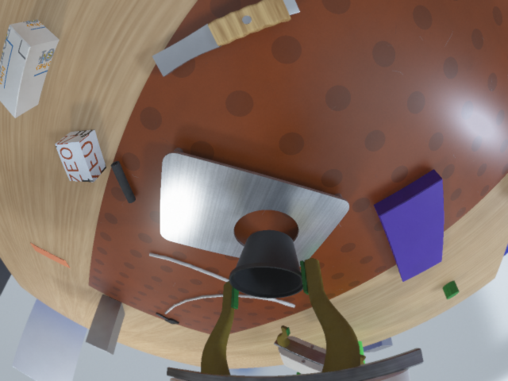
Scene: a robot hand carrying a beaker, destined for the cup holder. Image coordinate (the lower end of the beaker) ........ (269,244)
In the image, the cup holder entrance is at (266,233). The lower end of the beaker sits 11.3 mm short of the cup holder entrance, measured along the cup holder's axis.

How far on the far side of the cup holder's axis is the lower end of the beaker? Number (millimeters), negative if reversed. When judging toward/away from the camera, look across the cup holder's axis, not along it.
-2.7

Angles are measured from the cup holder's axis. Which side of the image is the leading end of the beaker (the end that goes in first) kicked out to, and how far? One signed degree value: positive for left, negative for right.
-4°

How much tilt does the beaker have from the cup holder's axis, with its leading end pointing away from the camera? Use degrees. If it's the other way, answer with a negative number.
-2
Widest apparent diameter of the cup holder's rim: 65 px
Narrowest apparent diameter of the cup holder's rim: 42 px
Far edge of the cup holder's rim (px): (266,252)
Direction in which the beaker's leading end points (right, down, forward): [0.10, -0.65, 0.75]
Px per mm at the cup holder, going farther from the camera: 1.0
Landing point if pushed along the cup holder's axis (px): (269,230)
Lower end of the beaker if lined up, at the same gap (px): (266,247)
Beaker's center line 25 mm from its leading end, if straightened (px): (270,281)
